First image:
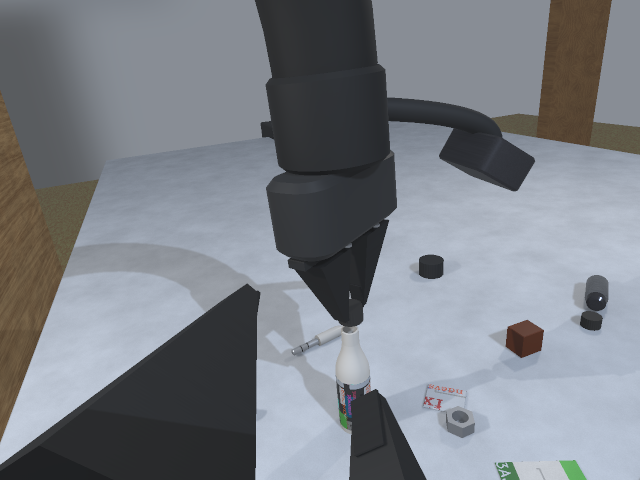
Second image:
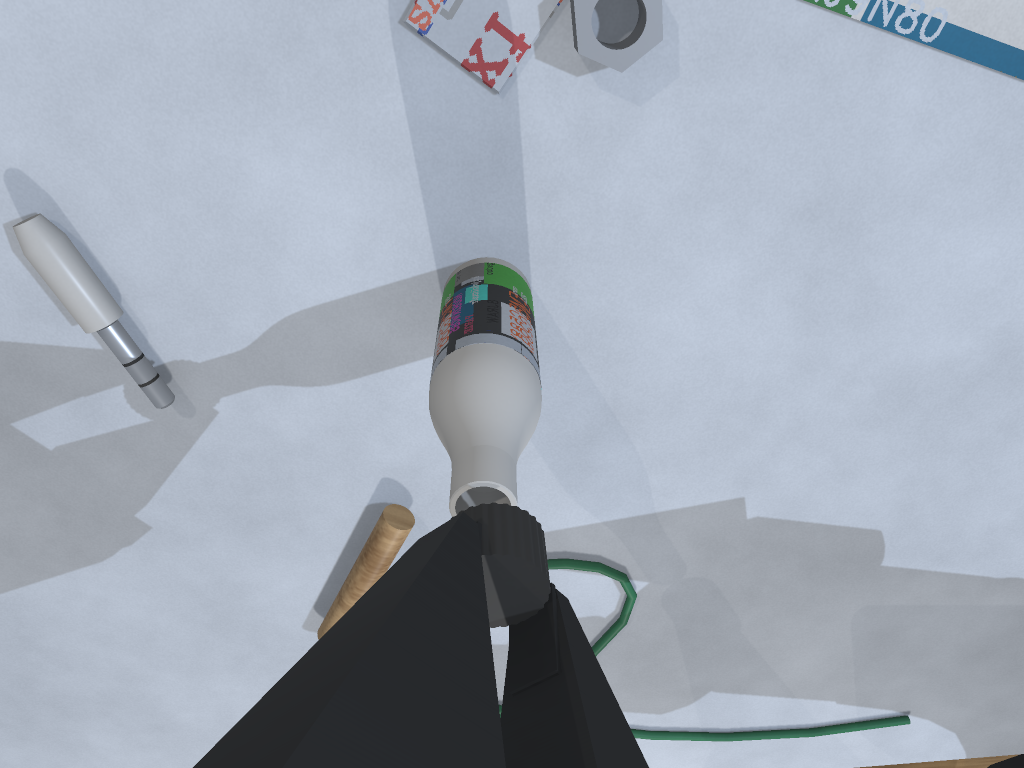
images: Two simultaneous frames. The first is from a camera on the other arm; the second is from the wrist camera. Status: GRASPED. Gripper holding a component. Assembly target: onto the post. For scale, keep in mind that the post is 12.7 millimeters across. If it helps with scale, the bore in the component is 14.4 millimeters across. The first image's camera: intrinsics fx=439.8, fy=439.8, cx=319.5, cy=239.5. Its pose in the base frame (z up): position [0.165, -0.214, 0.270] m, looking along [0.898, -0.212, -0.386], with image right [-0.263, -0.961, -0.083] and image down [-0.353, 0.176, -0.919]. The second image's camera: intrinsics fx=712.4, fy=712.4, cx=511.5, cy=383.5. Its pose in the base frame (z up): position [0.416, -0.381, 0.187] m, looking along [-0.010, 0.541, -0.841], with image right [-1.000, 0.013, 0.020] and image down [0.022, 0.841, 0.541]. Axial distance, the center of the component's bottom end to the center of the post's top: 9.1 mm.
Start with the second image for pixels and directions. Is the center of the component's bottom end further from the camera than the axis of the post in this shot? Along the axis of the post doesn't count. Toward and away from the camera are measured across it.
No
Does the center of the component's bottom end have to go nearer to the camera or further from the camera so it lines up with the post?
Further
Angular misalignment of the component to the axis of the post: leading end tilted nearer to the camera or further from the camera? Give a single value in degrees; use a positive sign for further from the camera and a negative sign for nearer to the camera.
-2
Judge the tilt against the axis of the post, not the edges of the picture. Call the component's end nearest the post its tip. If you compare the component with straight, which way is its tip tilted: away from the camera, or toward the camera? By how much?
Toward the camera, 2 degrees
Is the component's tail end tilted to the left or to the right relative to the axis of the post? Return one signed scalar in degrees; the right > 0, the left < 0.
2
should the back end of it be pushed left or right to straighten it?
left
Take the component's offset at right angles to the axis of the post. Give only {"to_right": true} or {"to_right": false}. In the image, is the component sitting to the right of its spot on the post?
{"to_right": true}
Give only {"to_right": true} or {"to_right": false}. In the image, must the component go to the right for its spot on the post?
{"to_right": false}
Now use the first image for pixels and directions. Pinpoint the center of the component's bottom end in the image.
(350, 319)
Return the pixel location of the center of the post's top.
(349, 329)
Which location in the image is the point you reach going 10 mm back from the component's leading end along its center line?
(349, 307)
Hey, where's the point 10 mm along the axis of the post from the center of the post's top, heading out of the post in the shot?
(348, 317)
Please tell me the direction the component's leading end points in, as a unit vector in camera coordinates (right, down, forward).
[0.11, 0.90, 0.42]
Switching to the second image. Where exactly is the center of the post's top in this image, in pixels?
(483, 508)
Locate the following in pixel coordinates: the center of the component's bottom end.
(492, 540)
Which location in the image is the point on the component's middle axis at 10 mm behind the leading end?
(494, 586)
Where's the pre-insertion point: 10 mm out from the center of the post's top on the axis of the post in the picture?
(482, 547)
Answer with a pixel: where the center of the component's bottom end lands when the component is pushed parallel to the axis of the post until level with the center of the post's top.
(492, 504)
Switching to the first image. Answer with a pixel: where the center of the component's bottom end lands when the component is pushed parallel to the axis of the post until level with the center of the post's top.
(351, 330)
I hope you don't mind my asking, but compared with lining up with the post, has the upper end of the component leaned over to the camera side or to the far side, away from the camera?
Camera side
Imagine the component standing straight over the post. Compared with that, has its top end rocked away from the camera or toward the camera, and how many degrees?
Toward the camera, 2 degrees.
